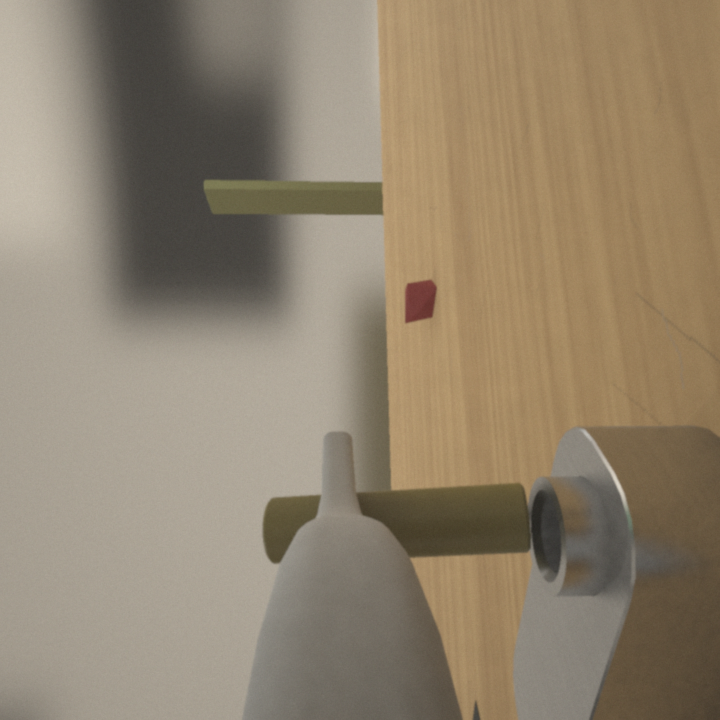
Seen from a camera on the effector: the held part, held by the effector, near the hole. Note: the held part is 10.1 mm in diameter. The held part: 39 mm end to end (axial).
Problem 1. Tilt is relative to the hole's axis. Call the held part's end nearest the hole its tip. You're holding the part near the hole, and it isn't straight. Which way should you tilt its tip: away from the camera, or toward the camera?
away
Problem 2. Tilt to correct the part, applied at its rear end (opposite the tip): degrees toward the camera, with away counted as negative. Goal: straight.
12°
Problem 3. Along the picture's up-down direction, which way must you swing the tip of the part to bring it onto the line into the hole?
Downward
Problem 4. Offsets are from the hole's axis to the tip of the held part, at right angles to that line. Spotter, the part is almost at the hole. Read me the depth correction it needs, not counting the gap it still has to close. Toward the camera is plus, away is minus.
+3.5 mm
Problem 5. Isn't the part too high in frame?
Yes
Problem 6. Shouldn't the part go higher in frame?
No
